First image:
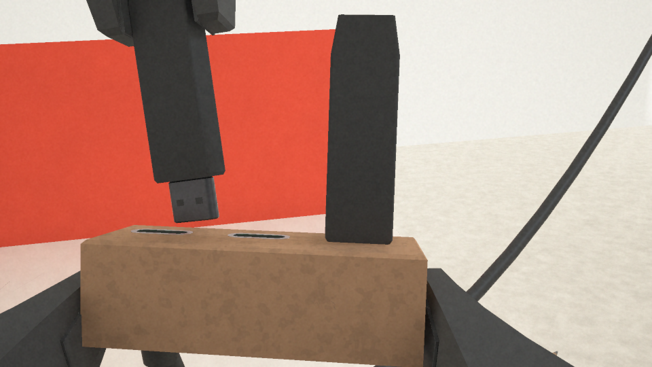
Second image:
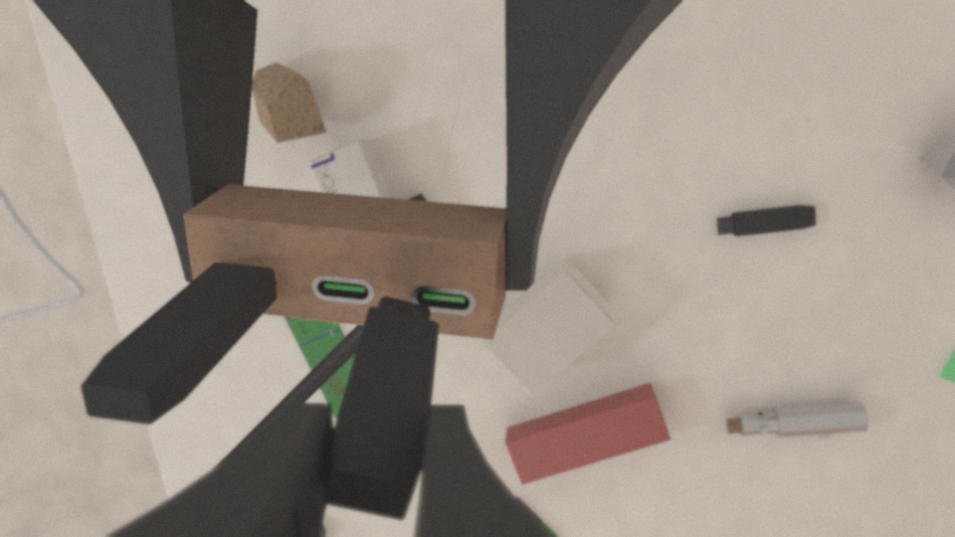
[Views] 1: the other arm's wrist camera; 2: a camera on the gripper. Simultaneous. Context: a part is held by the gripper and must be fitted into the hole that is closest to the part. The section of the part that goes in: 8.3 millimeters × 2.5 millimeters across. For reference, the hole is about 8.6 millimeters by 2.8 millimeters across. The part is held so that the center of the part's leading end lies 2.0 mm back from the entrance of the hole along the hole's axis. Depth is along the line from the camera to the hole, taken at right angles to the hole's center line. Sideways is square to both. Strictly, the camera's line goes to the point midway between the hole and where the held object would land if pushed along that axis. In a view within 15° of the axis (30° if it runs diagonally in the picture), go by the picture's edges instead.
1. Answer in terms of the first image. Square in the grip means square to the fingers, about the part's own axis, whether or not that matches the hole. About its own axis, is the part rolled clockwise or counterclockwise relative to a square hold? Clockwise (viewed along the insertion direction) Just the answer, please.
clockwise
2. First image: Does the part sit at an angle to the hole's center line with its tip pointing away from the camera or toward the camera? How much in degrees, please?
toward, 3 degrees
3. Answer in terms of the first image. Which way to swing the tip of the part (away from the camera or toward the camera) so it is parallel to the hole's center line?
away
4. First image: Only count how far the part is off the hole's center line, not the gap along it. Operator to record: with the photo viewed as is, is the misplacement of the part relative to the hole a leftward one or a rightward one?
Rightward
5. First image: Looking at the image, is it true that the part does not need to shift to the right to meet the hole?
Yes
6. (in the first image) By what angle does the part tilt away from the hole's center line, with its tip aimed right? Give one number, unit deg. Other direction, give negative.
9
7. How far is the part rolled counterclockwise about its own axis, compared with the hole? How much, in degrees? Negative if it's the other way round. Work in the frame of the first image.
-14
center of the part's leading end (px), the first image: (196, 220)
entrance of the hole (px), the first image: (162, 231)
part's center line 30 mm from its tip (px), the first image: (170, 39)
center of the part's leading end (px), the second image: (404, 307)
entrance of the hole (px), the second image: (443, 300)
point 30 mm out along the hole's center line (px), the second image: (391, 412)
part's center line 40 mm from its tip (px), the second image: (371, 481)
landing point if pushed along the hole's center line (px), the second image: (408, 301)
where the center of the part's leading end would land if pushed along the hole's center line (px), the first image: (196, 232)
